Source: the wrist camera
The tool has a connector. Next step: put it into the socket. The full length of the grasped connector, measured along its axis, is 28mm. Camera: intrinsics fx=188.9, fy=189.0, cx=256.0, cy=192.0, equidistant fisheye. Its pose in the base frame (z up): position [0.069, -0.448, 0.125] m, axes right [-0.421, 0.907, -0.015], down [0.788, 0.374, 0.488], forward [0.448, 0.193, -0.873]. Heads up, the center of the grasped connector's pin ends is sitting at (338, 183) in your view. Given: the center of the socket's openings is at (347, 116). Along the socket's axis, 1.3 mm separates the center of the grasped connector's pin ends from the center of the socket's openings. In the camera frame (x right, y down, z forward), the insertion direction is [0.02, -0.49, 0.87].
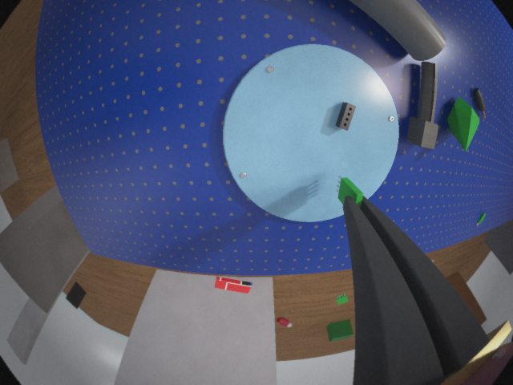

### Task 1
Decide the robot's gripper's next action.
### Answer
Tilt the connector's back end 4.8 deg left, pivoting on its tip. Turn it 17.6 deg clockwise, as seen from its back end. Shift the connector 45 mm up in the image. Then guide it straight in.
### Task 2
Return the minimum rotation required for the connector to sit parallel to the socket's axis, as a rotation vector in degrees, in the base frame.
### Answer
[5, 1, 0]
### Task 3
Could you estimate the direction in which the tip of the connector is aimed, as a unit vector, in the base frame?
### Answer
[0.02, -0.08, -1.00]
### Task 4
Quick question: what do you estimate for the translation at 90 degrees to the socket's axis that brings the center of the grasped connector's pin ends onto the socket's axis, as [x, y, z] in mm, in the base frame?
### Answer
[-40.7, -18.8, 0.0]
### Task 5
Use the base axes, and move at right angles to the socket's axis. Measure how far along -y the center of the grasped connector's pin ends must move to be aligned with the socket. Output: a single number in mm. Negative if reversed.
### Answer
19
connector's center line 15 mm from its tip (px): (348, 194)
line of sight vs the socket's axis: 26.4 deg
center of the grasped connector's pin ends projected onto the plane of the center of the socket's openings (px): (337, 182)
